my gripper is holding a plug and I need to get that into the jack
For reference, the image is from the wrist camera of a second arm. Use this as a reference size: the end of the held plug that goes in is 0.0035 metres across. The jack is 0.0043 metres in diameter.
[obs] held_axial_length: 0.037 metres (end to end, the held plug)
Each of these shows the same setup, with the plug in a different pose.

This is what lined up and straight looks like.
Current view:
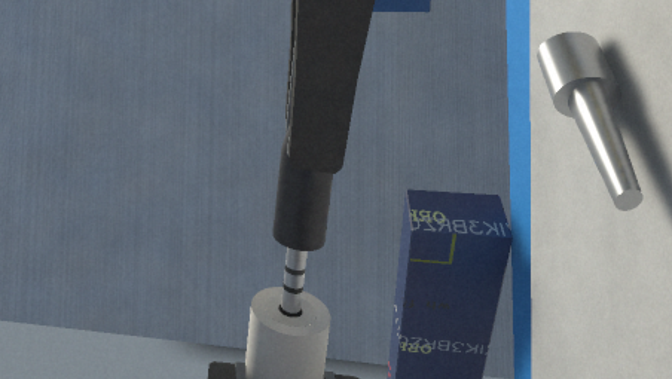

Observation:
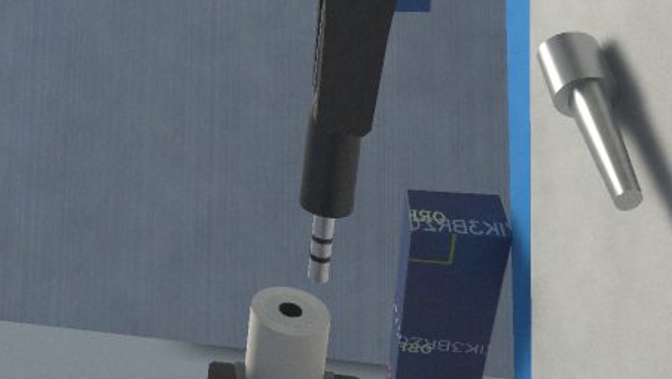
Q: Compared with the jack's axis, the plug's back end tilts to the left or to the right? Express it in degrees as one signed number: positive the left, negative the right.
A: 0
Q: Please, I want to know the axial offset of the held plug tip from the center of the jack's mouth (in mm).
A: 7

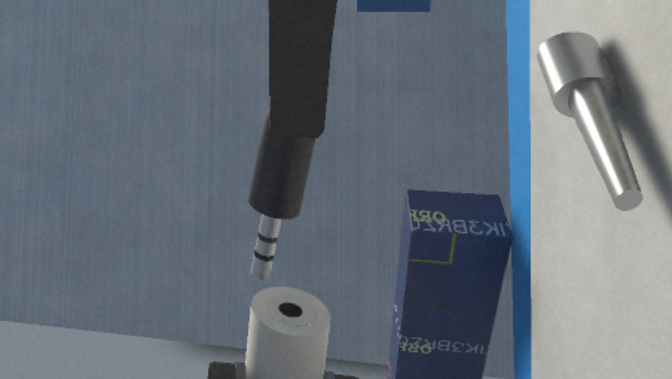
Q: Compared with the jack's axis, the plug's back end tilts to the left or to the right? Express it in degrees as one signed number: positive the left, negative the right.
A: -5
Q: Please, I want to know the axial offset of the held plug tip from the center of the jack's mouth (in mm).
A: 6

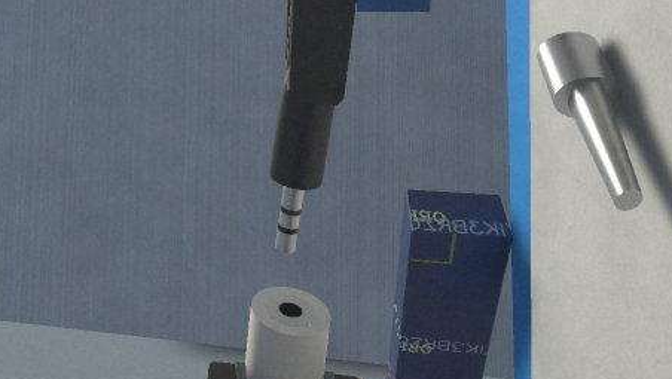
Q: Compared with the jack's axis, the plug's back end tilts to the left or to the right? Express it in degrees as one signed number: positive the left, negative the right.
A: -2
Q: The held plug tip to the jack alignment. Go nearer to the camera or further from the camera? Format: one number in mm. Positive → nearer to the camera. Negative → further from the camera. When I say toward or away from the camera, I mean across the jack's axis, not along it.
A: 0
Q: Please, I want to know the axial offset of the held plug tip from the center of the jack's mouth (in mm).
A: 11

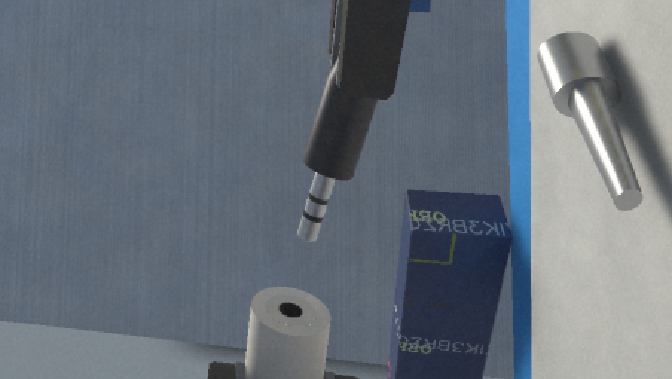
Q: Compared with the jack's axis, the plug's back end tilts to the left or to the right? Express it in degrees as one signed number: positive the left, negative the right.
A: -10
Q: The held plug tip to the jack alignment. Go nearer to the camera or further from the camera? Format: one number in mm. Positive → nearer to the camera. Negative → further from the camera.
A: 4
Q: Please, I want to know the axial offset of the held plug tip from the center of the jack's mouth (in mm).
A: 12

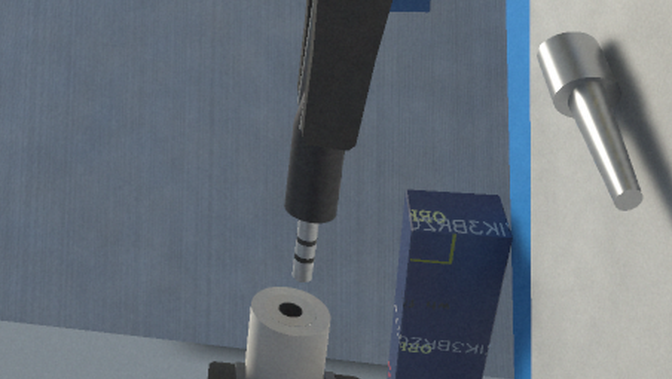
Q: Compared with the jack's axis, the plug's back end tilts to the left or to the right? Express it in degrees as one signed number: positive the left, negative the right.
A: 0
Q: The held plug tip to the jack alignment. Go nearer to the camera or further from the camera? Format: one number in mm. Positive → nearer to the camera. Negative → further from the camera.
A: 3
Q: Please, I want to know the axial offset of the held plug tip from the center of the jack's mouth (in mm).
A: 5

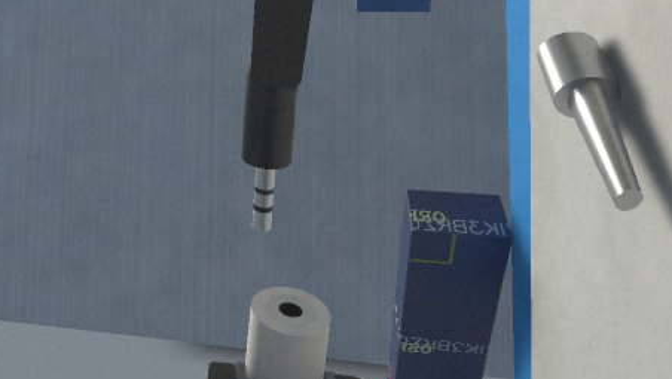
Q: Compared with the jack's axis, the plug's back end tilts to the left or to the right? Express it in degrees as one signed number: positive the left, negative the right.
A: 2
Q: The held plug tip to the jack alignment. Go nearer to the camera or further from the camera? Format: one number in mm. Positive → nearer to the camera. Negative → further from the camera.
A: 6
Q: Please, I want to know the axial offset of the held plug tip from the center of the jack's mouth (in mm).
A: 11

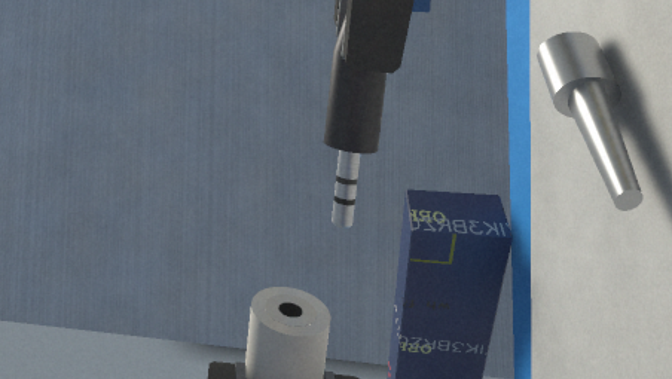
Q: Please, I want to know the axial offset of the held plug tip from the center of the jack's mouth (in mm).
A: 17
